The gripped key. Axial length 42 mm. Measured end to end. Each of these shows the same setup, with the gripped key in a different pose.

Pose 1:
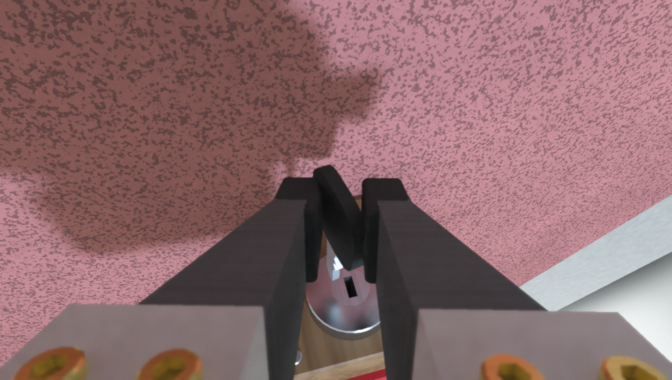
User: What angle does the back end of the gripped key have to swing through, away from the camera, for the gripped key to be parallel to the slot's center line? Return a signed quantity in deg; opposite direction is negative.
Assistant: -1

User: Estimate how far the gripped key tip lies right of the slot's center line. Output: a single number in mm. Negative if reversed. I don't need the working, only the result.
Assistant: -5.2

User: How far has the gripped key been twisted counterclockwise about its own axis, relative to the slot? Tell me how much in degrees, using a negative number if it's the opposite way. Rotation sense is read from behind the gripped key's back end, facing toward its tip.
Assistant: +11

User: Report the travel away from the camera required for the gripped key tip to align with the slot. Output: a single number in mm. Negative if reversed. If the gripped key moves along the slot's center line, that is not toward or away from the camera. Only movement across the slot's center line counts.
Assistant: +1.8
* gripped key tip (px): [334, 276]
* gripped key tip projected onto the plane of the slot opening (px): [334, 291]

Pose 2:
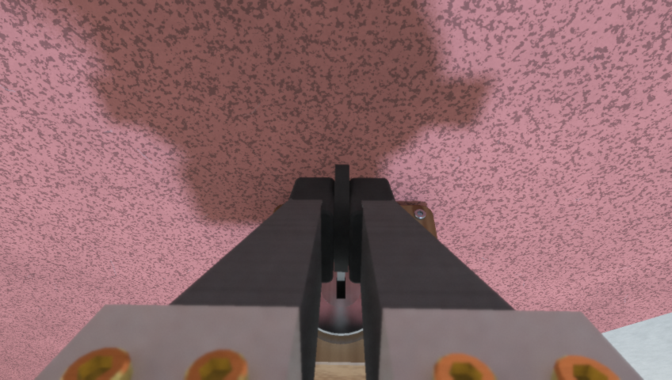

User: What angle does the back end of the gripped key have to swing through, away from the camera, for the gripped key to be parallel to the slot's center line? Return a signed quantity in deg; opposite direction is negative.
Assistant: 0

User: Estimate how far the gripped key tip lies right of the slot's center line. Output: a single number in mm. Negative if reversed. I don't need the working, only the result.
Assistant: 0.0

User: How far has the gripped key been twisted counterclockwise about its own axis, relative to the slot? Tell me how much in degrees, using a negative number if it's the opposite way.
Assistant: 0

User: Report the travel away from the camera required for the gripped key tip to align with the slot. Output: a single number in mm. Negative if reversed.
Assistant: 0.0
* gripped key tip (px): [341, 277]
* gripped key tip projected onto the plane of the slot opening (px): [340, 287]

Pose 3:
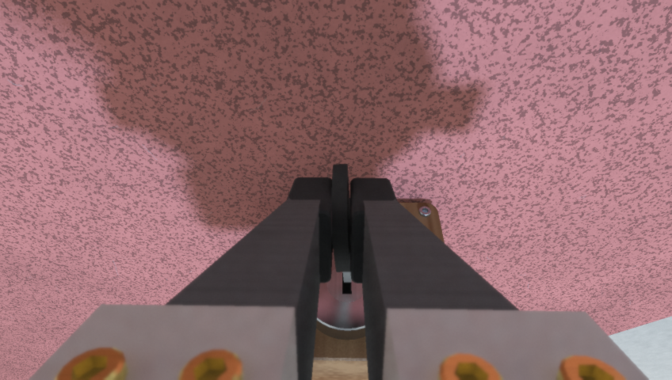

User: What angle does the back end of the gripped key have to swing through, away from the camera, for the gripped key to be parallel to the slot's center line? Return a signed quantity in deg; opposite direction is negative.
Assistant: 0

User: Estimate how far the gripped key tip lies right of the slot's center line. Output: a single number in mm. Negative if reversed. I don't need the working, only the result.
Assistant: +0.2

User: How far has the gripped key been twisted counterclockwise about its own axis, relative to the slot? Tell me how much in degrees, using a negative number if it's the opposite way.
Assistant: 0

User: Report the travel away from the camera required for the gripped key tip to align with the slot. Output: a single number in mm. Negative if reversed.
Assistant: +1.4
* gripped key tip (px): [347, 279]
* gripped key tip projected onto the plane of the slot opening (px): [347, 287]

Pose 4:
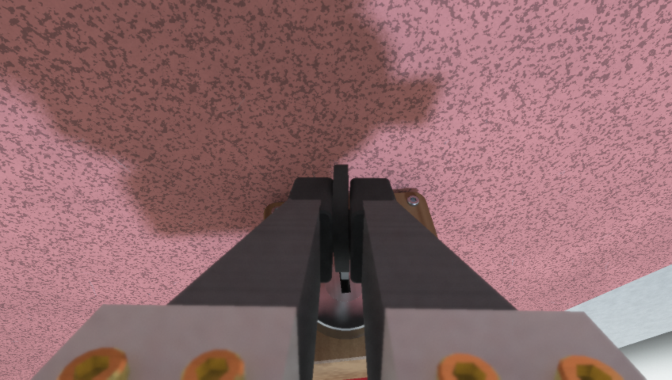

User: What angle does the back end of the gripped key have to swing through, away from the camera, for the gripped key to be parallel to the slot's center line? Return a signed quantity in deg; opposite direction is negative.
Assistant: +1

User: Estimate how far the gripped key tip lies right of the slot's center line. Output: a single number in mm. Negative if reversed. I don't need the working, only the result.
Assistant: 0.0

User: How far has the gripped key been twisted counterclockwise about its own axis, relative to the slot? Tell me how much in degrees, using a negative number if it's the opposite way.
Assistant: -7

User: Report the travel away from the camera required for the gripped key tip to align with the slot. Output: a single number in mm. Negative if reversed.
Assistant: -0.3
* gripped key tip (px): [345, 276]
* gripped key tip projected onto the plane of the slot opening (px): [345, 281]

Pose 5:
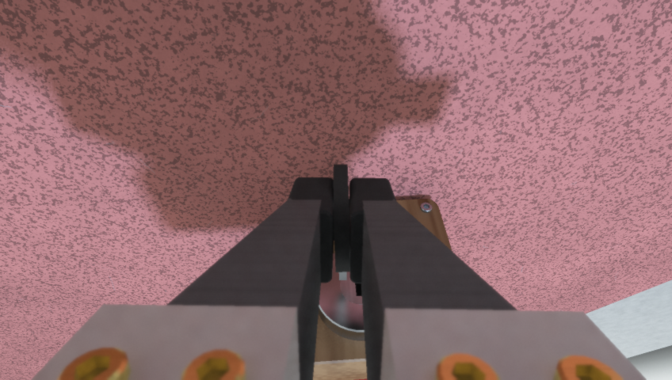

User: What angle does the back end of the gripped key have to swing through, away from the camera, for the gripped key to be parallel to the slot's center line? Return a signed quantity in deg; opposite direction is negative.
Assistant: 0

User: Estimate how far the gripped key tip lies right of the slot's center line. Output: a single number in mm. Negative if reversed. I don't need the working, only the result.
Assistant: -5.3

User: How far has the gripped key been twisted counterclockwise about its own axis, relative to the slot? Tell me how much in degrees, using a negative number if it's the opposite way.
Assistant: -3

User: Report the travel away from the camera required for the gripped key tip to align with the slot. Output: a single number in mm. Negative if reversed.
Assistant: +1.5
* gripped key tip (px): [342, 277]
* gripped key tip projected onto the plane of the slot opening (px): [342, 288]

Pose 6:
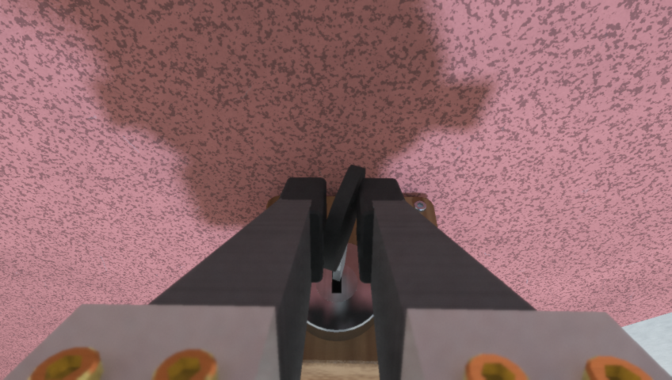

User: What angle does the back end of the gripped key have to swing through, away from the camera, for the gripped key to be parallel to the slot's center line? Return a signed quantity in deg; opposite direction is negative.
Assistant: 0

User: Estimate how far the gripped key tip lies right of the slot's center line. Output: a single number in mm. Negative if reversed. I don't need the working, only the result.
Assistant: +0.1

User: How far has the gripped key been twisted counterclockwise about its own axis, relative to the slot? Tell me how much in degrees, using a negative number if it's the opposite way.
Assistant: -18

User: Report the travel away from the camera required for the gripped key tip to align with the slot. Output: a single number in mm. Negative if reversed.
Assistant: -1.4
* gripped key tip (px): [337, 277]
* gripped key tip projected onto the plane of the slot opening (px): [337, 277]

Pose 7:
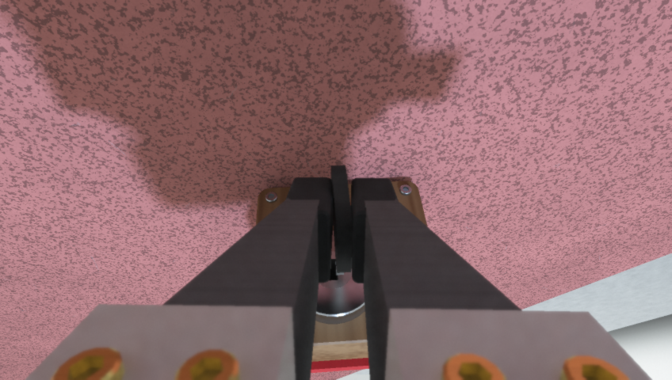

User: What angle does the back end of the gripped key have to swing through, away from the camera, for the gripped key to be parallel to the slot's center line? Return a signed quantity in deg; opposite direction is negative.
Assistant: 0

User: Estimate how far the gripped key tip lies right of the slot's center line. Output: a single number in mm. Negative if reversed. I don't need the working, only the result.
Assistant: +2.1

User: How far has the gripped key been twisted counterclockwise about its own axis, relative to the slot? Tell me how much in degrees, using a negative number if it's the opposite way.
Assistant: 0

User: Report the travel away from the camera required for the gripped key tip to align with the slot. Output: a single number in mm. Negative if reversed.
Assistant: +2.4
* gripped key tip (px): [339, 271]
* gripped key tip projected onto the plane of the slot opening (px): [339, 276]

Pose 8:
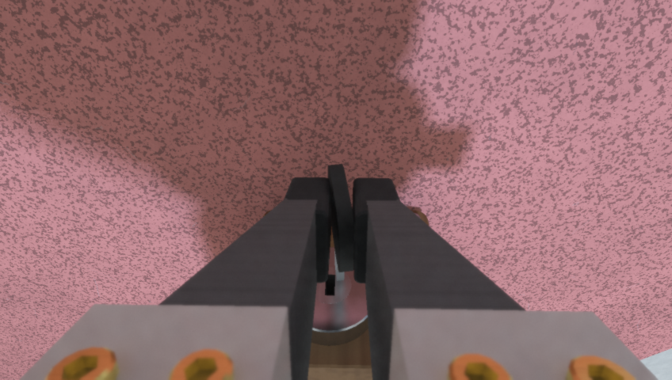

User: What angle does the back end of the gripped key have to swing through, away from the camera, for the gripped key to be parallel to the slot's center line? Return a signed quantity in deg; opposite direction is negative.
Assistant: +8

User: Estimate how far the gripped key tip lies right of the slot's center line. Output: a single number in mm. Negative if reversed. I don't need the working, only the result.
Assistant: +2.9

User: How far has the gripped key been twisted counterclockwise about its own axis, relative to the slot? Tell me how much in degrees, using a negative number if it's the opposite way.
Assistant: +8

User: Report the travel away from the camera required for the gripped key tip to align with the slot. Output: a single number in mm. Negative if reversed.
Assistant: -2.3
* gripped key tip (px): [339, 277]
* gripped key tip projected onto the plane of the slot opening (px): [339, 278]
